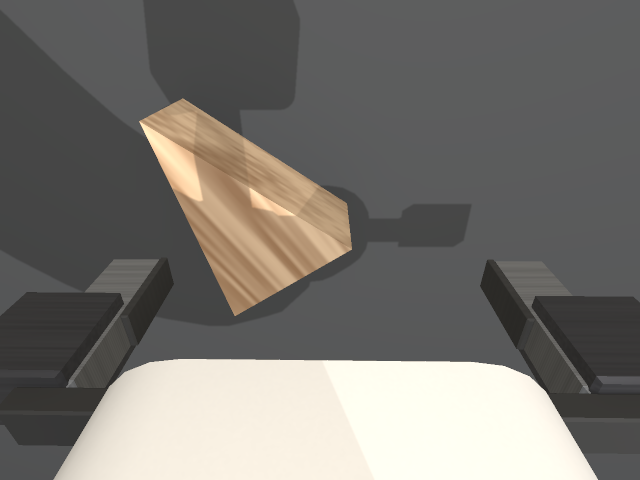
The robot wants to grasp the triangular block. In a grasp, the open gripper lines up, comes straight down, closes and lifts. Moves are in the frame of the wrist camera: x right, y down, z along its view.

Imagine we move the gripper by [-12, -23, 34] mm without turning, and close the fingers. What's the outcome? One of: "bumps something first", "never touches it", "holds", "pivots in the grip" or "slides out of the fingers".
holds
